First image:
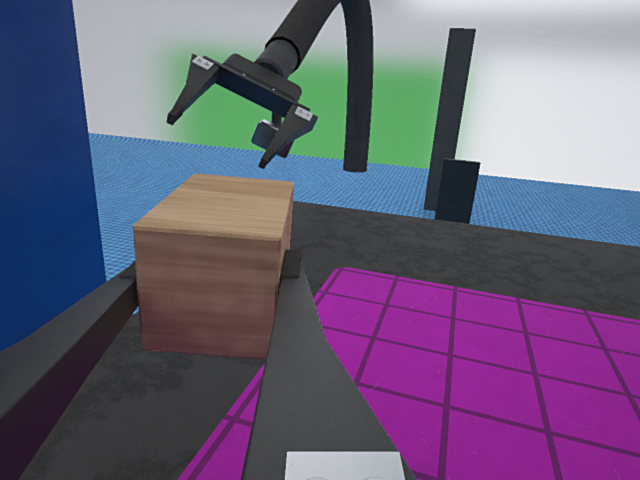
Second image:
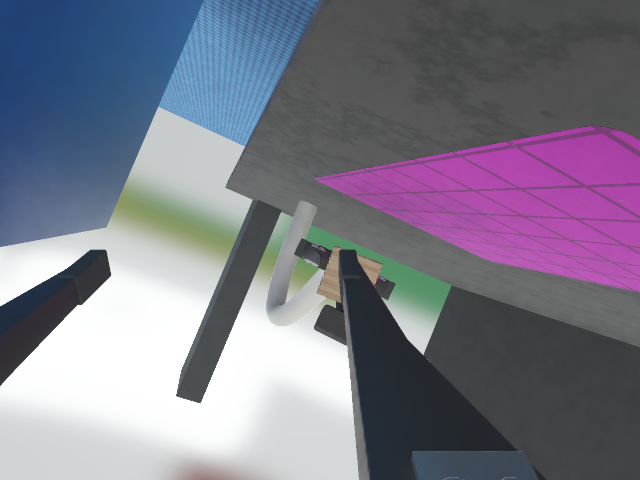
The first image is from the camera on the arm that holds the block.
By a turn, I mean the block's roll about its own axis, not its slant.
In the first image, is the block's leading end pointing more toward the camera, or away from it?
Away
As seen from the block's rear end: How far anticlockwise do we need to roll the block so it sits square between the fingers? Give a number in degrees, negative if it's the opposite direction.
5
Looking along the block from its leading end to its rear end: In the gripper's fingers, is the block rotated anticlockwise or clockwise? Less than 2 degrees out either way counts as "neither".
Anticlockwise
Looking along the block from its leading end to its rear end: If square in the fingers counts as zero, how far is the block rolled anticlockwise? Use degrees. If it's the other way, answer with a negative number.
5
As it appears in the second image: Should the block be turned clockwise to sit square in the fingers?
Yes
